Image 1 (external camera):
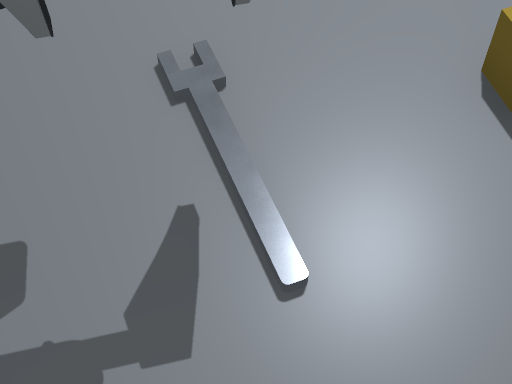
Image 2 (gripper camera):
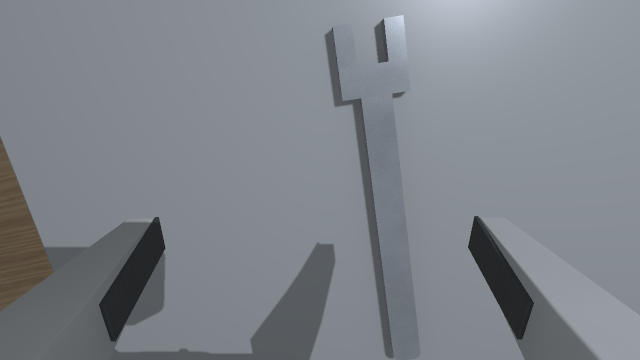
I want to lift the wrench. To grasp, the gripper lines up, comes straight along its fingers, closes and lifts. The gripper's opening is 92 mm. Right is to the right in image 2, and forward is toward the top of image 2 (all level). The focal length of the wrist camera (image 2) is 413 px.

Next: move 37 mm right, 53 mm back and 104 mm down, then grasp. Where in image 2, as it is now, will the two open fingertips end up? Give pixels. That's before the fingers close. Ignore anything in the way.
[301, 258] and [462, 258]

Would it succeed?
Yes.
